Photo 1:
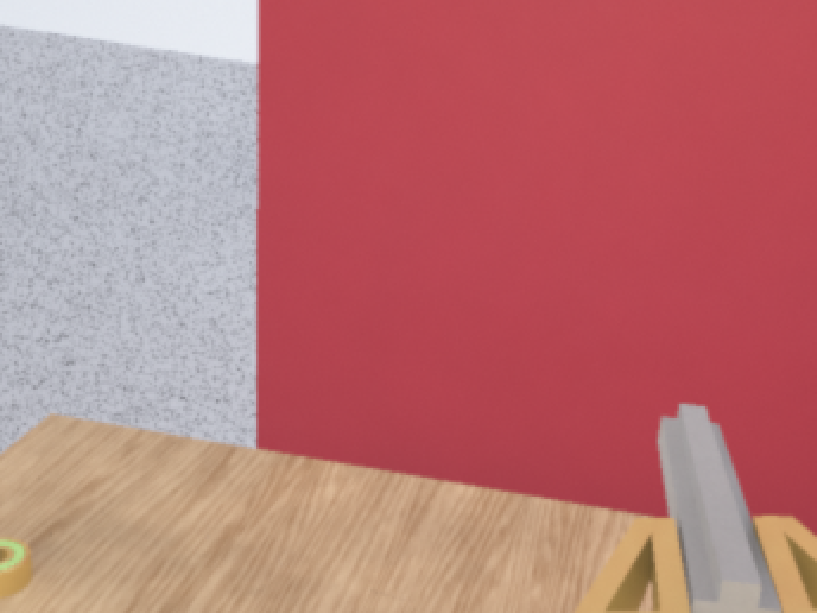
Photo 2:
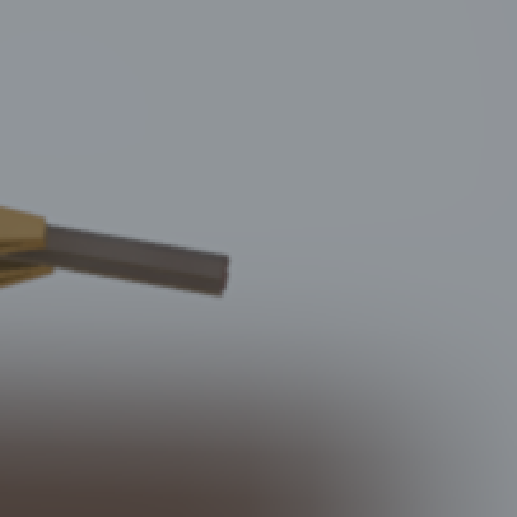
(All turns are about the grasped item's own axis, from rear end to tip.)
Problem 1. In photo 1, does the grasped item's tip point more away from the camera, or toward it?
away

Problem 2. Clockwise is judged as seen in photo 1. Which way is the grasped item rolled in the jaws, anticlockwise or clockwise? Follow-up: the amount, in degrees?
clockwise, 8°
